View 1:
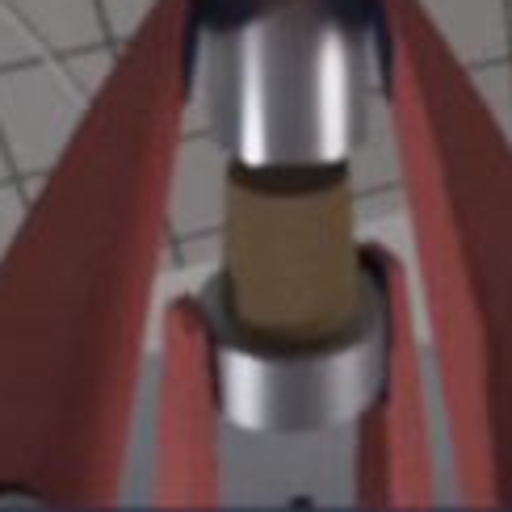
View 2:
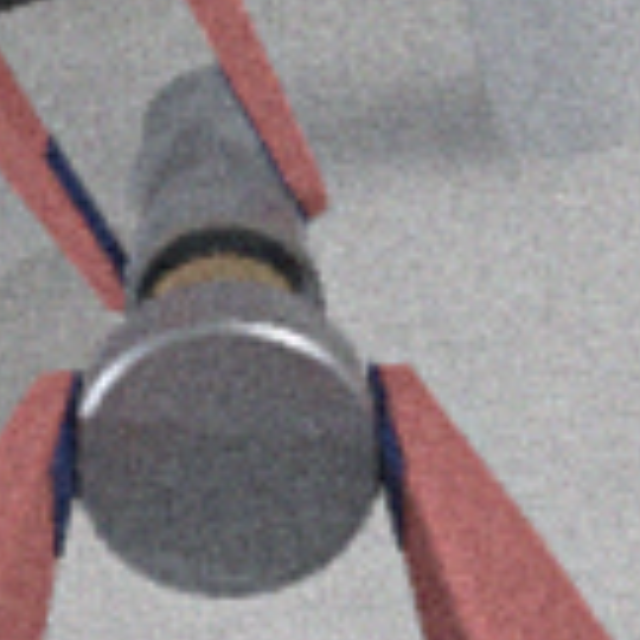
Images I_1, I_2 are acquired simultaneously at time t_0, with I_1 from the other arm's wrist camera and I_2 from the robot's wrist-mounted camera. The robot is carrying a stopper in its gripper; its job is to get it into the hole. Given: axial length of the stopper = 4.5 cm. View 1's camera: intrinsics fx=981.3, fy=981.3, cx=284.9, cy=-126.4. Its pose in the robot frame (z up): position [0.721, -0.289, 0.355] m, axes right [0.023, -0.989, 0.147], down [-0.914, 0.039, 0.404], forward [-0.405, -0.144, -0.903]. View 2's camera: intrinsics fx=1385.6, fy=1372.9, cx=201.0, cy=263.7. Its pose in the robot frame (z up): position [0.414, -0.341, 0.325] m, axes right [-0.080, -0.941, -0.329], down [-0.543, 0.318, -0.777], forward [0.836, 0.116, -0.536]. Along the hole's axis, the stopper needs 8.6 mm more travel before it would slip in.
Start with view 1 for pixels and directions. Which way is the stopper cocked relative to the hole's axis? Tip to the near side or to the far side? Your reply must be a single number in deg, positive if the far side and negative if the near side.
0
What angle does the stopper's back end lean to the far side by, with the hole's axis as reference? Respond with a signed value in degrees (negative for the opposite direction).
0
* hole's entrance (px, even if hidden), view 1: (288, 127)
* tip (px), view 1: (287, 167)
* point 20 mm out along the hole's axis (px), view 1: (290, 219)
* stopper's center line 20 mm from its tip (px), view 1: (288, 258)
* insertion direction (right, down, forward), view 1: [-0.01, -0.99, -0.17]
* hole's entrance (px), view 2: (224, 309)
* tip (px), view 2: (223, 331)
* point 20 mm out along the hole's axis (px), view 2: (225, 359)
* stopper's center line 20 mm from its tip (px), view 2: (224, 385)
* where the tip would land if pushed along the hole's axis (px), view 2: (222, 311)
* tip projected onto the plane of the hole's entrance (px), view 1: (287, 126)
